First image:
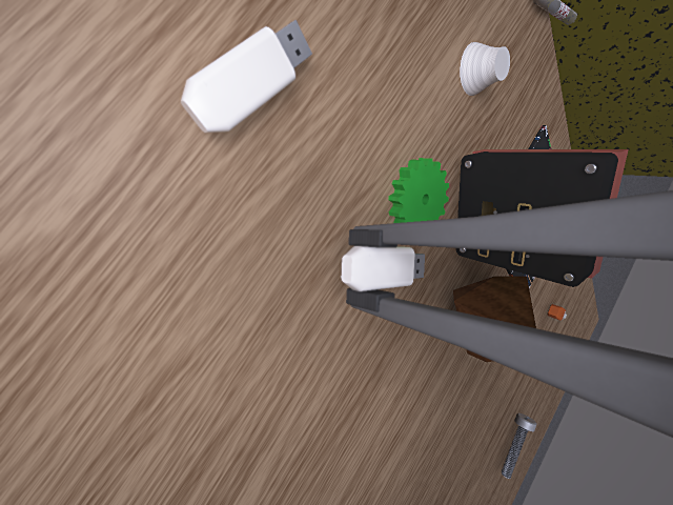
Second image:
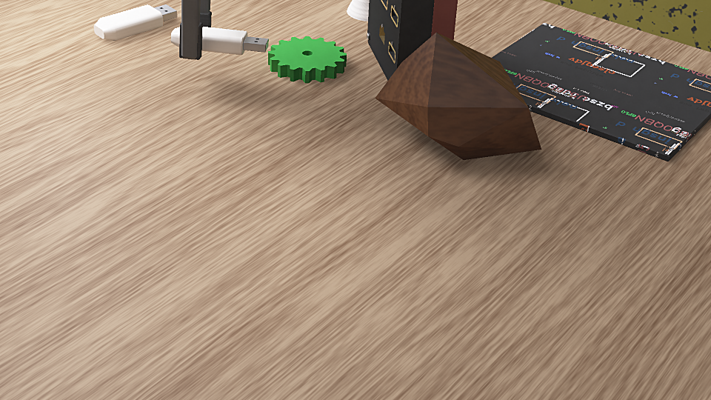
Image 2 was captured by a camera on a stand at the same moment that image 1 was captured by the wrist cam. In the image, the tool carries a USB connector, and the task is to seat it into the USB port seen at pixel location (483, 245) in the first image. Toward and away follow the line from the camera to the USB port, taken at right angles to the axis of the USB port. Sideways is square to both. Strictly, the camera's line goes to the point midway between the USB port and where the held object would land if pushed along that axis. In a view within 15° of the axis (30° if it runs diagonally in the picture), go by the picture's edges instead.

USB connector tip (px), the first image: (420,265)
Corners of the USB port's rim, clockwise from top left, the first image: (480,235), (488,237), (486,255), (479,253)
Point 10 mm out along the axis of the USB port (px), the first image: (475,249)
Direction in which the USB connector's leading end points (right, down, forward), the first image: [0.76, 0.00, 0.65]
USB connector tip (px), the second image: (267,45)
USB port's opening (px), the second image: (392,52)
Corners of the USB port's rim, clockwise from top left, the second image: (389,43), (395,53), (394,61), (388,51)
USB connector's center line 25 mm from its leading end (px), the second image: (220,40)
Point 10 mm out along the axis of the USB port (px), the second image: (374,53)
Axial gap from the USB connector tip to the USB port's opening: 67.2 mm
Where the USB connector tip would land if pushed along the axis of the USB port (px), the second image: (388,38)
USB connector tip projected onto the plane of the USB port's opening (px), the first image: (491,232)

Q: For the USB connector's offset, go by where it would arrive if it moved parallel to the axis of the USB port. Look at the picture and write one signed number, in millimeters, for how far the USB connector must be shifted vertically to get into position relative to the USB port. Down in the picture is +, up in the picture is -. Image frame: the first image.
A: +5.2 mm

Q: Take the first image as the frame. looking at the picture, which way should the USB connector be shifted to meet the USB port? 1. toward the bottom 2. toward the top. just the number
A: 1

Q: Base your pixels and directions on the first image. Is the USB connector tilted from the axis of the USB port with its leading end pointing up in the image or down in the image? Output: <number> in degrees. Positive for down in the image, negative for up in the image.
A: +12.4

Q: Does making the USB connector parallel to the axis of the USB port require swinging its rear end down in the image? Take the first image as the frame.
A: Yes

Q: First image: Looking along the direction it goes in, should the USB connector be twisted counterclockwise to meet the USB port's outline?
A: No.

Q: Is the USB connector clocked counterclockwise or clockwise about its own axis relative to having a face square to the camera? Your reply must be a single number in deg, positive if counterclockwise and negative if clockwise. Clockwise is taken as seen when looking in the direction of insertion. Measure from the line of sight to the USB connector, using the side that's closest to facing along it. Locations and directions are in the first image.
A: -7.9

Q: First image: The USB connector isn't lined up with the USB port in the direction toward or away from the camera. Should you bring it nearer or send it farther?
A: Farther

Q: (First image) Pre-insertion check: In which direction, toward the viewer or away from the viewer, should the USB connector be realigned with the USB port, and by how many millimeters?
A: Away from the viewer, 8.7 mm

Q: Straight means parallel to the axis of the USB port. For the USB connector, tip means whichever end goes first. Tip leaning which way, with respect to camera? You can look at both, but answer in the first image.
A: Away from the camera.

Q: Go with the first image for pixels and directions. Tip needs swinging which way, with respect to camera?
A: Toward the camera.

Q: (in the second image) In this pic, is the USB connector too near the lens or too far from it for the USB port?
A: Too far

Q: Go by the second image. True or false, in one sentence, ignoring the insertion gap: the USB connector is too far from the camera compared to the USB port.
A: True, it is too far from the camera.
